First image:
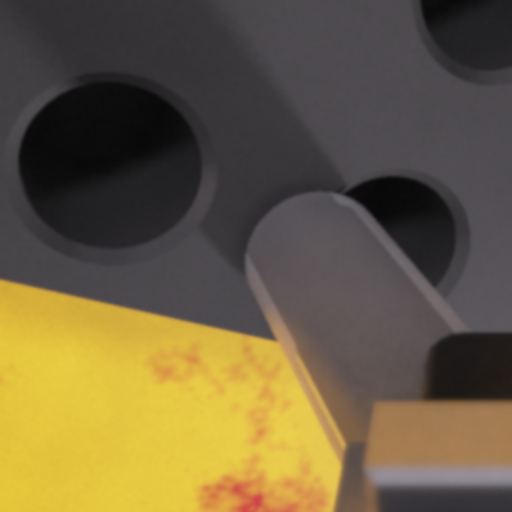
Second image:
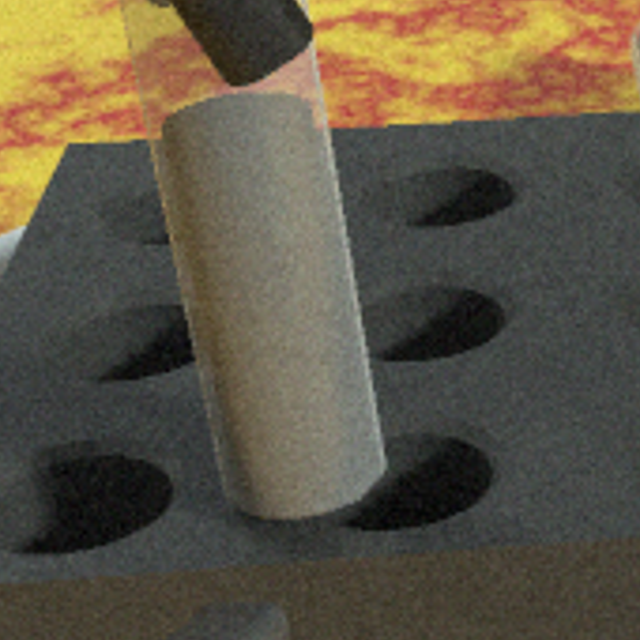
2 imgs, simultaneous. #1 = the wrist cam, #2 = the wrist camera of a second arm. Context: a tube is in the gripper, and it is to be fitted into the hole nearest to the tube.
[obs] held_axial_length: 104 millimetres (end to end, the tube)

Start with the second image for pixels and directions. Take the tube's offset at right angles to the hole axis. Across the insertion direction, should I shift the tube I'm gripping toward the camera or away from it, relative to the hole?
I should shift it away from the camera.
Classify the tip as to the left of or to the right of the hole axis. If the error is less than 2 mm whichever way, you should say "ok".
Left
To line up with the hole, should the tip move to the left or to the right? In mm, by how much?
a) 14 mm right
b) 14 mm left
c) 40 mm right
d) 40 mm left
a
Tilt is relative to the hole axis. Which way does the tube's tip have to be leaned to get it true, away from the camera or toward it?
Away
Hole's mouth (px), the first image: (389, 252)
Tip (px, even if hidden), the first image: (314, 256)
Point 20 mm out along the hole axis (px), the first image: (427, 302)
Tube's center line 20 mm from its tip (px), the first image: (347, 305)
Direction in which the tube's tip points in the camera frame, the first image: [-0.38, -0.44, 0.81]
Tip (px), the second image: (305, 479)
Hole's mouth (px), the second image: (401, 471)
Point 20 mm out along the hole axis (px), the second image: (384, 357)
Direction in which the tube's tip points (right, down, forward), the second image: [0.04, 0.88, 0.48]
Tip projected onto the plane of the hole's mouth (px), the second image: (308, 491)
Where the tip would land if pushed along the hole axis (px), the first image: (311, 251)
